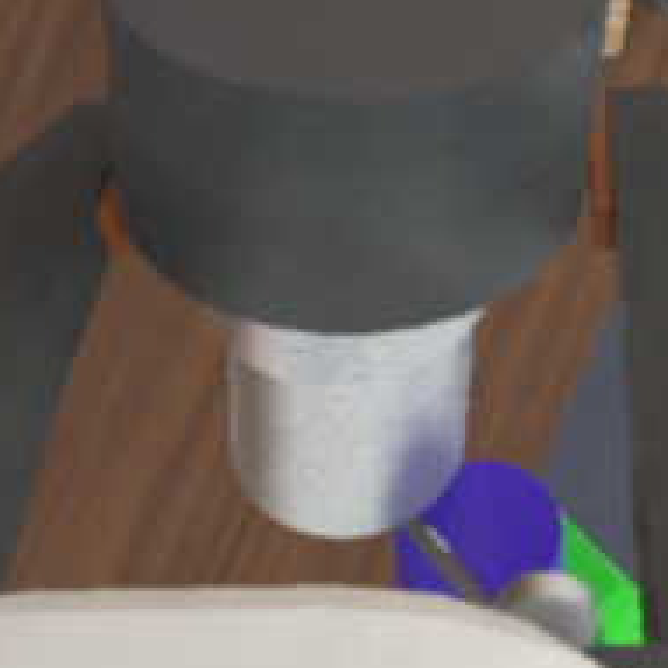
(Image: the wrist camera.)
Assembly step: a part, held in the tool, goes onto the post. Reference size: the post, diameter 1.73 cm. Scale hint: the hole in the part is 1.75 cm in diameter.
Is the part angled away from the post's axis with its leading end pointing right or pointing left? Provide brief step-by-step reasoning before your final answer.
Leading end at (348, 437)
50 mm back along its center line: (359, 54)
If it were straight, that would be at (300, 55)
The difference has a component of 59.0 px right
At about 10.94 px/mm, that's 59.0 / 10.94 = 5.4 mm
Its back end leans asin(5.4 / 50) = 6° that way, so its leading end points left
Final answer: left
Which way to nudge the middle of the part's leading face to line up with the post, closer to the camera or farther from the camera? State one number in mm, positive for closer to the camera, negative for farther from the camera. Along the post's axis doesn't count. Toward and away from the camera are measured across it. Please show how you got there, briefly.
Leading end at (348, 437), post at (478, 531)
Gap along the axis ≈ 2.3 mm
Pushed straight on, it lands at (350, 452)
Its miss has a component of 97.8 px farther from the camera
Scale that way ≈ 7.99 px/mm
Offset = 97.8 / 7.99 = 12.2 mm
Final answer: 12.2
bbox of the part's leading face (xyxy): [232, 350, 462, 538]
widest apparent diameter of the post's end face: 168 px
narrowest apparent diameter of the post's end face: 147 px
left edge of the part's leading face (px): (232, 446)
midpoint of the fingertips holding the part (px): (375, 111)
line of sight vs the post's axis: 37 degrees
